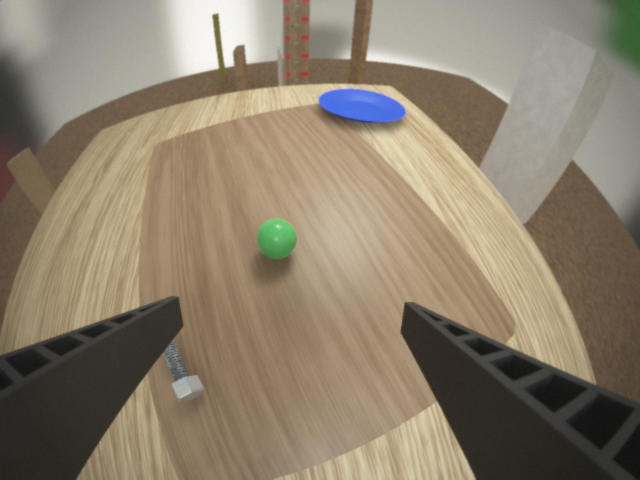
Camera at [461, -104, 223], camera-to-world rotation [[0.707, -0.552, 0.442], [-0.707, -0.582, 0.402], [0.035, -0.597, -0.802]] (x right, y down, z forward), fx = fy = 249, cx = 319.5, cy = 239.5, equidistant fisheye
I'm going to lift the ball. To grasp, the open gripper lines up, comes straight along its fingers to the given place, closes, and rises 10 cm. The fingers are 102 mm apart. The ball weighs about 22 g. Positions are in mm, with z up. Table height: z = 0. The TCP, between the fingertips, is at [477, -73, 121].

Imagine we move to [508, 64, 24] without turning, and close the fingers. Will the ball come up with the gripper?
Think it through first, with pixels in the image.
Open fingertips: [189, 234] and [279, 235]
Their height above the table: 24 mm
Way in: a finger hits the ball at [276, 239].
Answer: No

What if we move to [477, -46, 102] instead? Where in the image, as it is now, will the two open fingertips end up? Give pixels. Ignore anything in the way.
[175, 290] and [352, 297]

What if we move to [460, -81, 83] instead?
[194, 361] and [371, 369]
